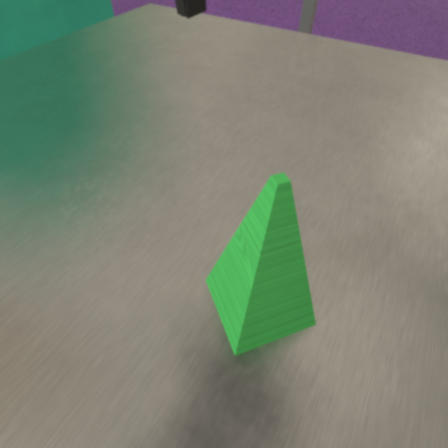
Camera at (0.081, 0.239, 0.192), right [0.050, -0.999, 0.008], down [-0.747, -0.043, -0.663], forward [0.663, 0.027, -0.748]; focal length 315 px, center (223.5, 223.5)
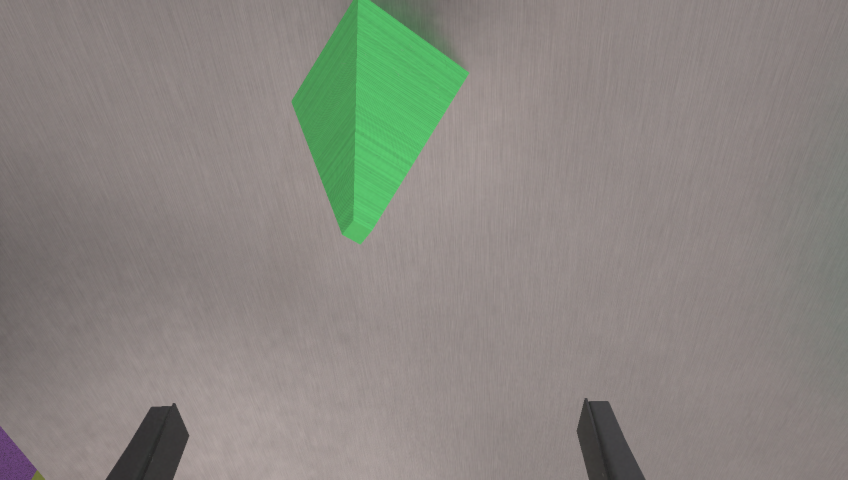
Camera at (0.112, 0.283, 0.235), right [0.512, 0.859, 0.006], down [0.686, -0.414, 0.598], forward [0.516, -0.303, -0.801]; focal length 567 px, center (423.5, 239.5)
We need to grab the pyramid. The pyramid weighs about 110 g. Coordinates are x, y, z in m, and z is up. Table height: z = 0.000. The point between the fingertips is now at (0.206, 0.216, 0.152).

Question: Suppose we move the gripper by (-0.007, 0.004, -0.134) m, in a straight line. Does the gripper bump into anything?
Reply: Yes.

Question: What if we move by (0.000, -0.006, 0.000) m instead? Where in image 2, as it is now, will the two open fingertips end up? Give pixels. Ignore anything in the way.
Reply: (164, 427) and (556, 422)

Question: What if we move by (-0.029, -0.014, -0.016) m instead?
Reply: (76, 317) and (467, 312)

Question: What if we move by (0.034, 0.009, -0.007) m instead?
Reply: (303, 453) and (649, 449)

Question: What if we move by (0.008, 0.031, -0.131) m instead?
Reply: (356, 136) and (585, 133)

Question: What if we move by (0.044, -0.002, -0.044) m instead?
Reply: (314, 379) and (592, 375)
